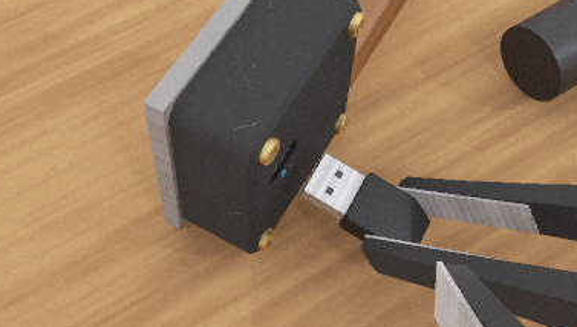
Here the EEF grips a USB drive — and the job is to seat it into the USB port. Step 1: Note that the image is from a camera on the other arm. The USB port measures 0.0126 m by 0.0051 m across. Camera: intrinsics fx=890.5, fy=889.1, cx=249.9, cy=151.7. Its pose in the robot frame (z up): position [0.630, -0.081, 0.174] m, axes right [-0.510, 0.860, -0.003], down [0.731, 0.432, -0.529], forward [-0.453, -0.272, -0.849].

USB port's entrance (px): [283, 161]
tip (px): [312, 173]
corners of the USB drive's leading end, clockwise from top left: [325, 152], [303, 189], [299, 195], [320, 158]
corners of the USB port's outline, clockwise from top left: [296, 137], [295, 148], [269, 186], [270, 175]
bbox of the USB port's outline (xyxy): [269, 137, 296, 186]
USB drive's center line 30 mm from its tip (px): [416, 236]
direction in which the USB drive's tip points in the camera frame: [-0.86, -0.51, 0.04]
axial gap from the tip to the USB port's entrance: 0.006 m
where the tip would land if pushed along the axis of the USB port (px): [292, 163]
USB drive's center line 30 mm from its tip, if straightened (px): [422, 228]
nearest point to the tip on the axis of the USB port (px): [303, 172]
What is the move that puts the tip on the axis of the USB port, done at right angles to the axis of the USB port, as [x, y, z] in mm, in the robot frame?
[5.0, 0.0, 8.2]
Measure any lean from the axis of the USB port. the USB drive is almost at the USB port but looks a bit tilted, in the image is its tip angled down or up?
its tip is angled up.
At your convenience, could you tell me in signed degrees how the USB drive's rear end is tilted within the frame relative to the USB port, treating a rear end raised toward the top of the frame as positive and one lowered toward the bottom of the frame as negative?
-4°
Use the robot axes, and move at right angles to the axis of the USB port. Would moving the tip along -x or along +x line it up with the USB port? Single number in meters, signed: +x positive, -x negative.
0.005
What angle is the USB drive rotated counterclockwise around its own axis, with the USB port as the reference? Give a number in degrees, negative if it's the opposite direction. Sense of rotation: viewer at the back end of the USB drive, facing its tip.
2
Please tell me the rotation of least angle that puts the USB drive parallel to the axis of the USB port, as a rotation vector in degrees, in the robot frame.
[14, 0, -3]
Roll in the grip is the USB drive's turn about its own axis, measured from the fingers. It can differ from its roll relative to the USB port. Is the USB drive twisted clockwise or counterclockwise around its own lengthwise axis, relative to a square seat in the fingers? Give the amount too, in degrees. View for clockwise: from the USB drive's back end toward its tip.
counterclockwise, 3°
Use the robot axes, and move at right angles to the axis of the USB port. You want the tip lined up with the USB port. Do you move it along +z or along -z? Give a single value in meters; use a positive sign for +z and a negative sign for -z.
0.008
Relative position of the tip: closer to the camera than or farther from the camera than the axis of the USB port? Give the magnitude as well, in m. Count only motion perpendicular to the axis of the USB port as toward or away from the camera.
farther, 0.010 m
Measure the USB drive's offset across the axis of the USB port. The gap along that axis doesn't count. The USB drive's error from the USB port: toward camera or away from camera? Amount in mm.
Away from camera, 10 mm.
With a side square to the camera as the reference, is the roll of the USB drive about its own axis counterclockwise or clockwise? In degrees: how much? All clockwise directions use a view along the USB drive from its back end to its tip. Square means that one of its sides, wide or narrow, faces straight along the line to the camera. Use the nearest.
clockwise, 26°
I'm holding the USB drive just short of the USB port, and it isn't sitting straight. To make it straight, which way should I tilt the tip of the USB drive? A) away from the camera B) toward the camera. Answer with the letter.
A
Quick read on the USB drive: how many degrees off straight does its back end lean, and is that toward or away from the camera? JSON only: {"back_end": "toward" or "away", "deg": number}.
{"back_end": "away", "deg": 13}
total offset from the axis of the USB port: 0.010 m
